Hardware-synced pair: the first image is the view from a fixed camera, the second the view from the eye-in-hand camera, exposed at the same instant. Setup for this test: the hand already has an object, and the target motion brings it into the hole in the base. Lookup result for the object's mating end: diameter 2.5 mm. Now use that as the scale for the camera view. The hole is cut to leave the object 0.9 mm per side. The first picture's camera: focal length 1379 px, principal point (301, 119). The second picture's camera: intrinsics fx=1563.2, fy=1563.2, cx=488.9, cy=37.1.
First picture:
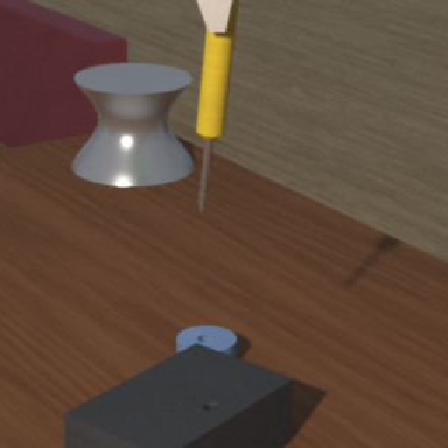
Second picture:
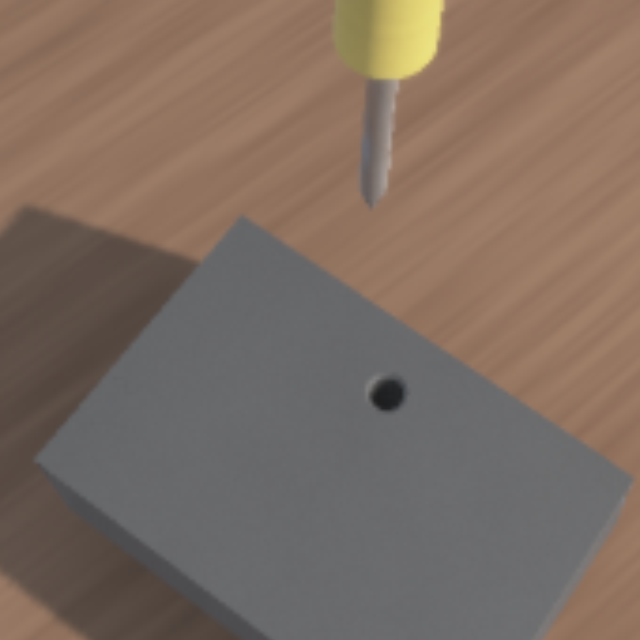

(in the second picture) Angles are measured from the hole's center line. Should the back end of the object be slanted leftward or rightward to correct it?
It should be slanted leftward.
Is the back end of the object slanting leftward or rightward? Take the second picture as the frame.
It slants rightward.
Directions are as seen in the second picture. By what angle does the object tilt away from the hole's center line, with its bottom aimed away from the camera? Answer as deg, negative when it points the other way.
-5
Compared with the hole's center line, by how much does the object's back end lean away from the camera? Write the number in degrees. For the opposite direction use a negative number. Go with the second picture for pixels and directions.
5
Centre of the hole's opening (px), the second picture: (386, 392)
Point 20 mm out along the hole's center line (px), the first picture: (212, 348)
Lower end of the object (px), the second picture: (371, 207)
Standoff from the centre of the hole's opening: 64 mm
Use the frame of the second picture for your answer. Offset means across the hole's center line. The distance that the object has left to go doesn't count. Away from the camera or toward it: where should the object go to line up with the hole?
Away from it
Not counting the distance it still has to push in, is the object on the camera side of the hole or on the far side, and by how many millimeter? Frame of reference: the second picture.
On the camera side, 4 mm.
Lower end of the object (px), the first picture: (201, 213)
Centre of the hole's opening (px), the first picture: (211, 406)
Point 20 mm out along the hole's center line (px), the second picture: (382, 336)
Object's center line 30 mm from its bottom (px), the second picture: (387, 9)
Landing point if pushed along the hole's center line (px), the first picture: (198, 406)
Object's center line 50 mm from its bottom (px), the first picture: (218, 55)
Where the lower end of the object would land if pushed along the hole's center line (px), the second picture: (385, 424)
